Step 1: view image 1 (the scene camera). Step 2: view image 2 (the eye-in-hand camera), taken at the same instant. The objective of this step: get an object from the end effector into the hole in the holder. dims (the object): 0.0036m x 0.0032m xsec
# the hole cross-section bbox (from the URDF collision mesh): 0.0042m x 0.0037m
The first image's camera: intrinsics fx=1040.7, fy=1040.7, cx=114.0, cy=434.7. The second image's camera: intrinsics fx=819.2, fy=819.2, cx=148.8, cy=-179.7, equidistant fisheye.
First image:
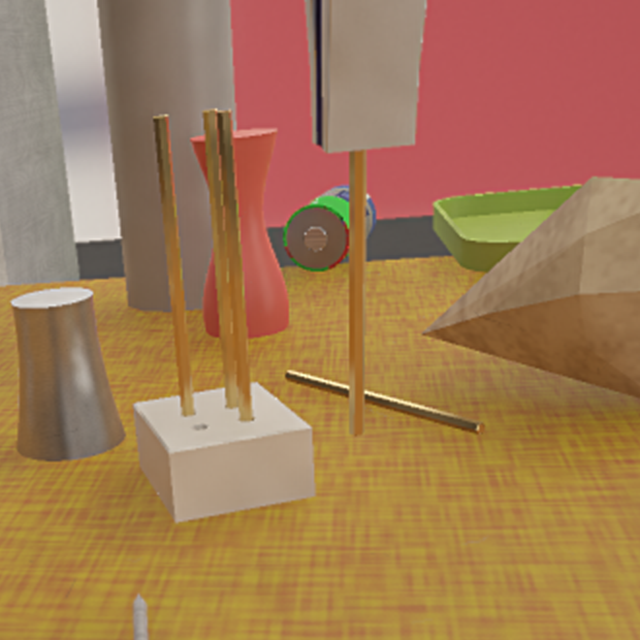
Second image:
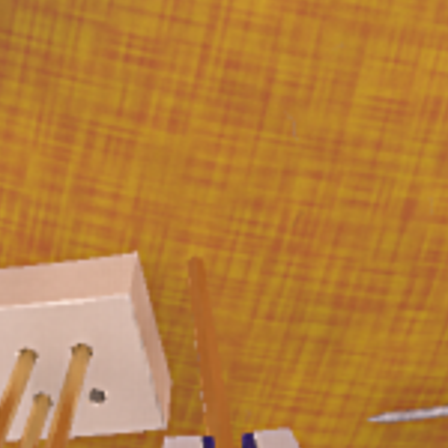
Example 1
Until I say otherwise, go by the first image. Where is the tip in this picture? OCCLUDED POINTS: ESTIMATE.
(356, 433)
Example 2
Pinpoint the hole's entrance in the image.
(200, 427)
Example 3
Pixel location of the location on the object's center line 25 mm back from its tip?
(357, 332)
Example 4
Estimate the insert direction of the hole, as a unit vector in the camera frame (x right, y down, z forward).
[0.11, 0.93, 0.34]
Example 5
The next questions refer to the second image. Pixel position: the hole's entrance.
(96, 397)
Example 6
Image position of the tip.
(195, 263)
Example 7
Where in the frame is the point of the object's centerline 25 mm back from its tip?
(204, 328)
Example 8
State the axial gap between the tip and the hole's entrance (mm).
1.7
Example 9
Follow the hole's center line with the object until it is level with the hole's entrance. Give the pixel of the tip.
(195, 259)
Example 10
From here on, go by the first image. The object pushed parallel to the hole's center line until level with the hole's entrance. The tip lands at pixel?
(356, 440)
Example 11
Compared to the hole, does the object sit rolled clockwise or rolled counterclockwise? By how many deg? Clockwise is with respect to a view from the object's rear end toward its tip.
Can't tell exactly from this view: somewhere between 23° clockwise and 17° counterclockwise. I'd look again from closer, or from another side.
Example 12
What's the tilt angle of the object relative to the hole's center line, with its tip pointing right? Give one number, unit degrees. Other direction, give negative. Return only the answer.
-2
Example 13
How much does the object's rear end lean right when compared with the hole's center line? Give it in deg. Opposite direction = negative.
2
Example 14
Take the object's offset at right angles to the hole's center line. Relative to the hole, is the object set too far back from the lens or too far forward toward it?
Too far forward toward the lens, 15.9 mm.
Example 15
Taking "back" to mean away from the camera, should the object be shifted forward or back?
back
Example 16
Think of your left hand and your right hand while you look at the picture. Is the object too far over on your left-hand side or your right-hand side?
It's too far over on the right-hand side.
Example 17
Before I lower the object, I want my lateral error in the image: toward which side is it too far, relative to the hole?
The right.
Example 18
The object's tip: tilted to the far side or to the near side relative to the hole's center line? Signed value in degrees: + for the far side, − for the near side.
4
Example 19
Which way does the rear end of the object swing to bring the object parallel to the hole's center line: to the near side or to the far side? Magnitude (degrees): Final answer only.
4° to the far side
